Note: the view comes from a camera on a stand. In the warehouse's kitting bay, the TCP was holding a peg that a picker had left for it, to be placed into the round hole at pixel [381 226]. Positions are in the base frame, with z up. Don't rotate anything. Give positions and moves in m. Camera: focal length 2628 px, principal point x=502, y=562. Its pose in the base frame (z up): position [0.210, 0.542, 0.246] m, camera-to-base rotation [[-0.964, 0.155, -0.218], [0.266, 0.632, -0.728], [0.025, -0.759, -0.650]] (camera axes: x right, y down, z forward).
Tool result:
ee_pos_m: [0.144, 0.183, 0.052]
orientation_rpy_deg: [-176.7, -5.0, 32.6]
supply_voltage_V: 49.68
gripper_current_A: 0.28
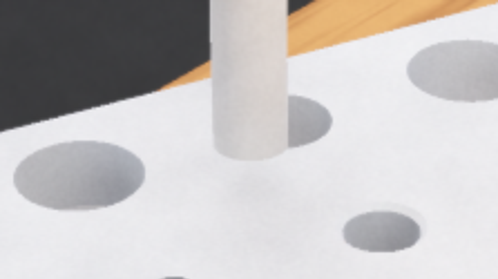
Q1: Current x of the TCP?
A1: 0.144 m
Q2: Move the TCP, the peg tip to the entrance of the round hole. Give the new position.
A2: [0.126, 0.199, 0.044]
